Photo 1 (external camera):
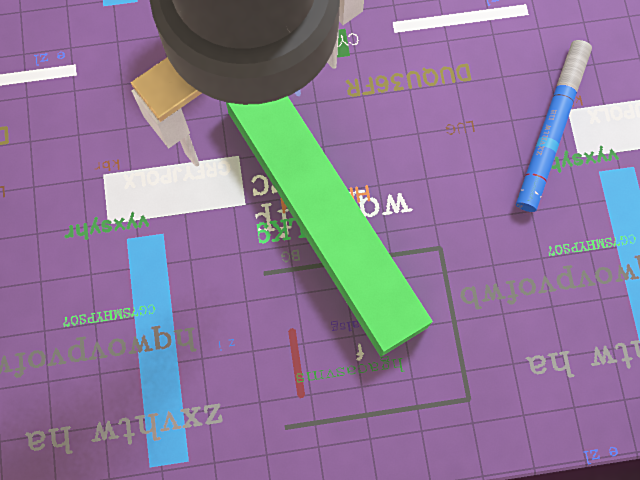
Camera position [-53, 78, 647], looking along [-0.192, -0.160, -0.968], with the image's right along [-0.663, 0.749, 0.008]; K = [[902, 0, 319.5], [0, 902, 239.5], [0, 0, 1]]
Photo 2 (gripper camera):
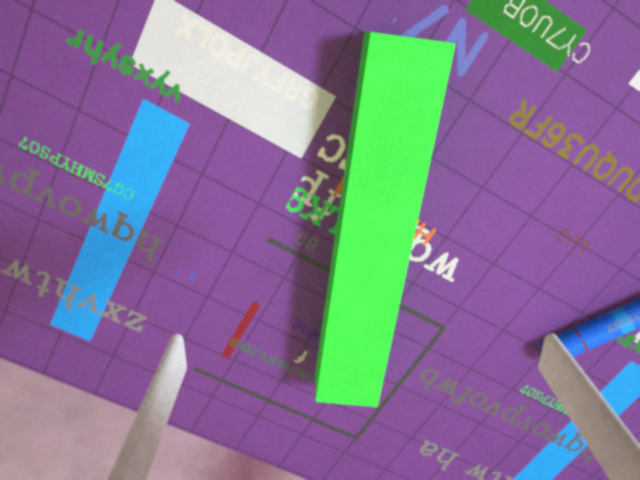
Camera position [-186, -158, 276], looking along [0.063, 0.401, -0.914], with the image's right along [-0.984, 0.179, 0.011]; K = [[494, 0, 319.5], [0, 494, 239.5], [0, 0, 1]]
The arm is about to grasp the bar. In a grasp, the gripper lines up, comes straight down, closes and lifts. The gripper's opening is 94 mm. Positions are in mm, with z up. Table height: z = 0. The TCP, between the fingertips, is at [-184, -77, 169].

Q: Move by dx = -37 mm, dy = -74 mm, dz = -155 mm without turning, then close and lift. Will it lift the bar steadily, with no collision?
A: No

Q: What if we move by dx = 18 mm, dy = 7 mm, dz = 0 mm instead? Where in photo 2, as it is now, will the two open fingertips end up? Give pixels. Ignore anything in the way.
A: [130, 381] and [475, 380]

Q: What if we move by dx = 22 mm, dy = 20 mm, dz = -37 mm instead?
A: [165, 343] and [433, 343]
